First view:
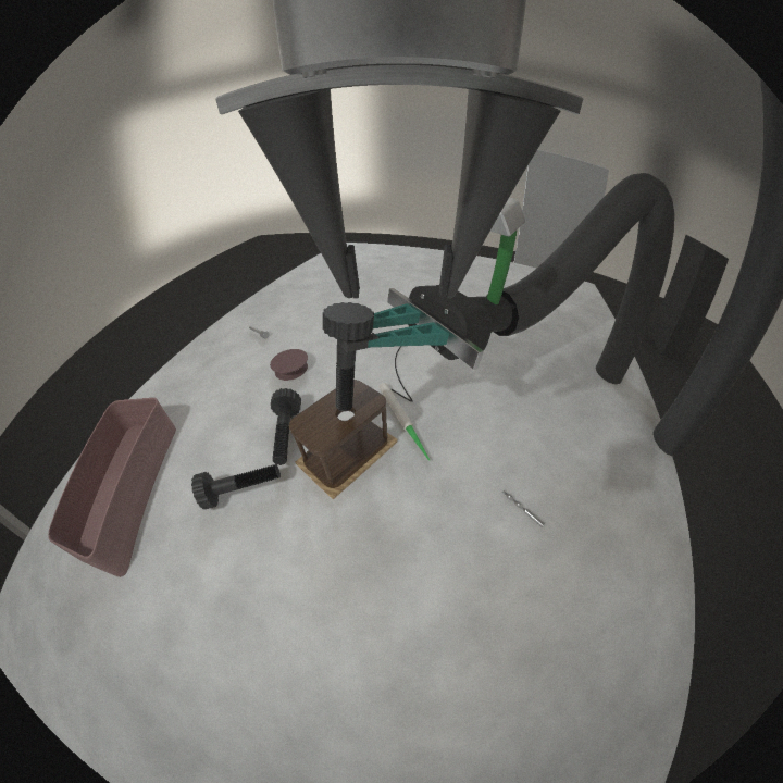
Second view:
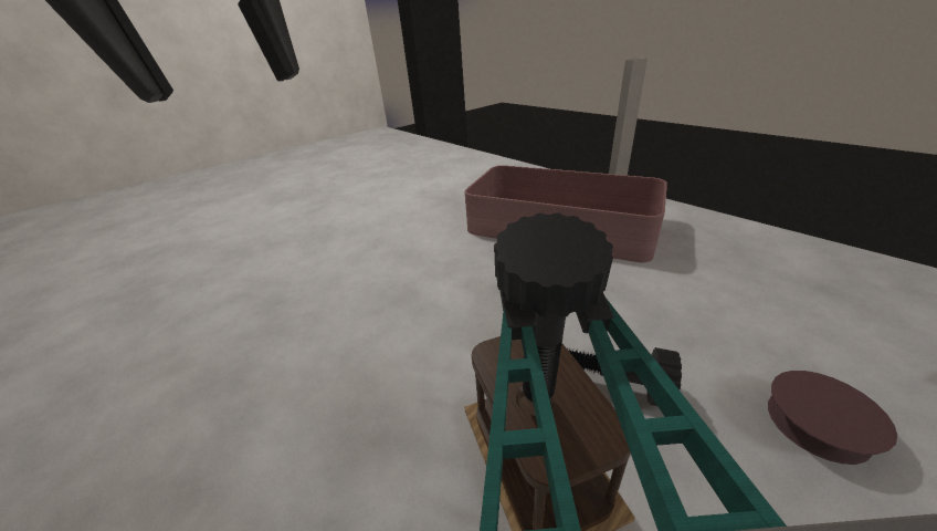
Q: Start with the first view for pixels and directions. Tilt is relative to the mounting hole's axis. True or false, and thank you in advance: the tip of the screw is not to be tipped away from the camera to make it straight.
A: False

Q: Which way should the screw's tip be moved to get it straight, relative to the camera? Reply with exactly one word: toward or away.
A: away

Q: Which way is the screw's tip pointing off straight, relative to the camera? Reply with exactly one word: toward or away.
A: toward

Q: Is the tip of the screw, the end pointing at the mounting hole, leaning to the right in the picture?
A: No

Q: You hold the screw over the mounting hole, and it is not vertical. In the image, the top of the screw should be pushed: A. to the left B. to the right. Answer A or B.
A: A

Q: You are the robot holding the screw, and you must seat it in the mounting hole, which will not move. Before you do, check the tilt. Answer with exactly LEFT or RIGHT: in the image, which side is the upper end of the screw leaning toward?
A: RIGHT

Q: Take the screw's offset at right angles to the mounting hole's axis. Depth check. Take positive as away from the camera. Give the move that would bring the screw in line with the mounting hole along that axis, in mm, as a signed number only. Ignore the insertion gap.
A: -2
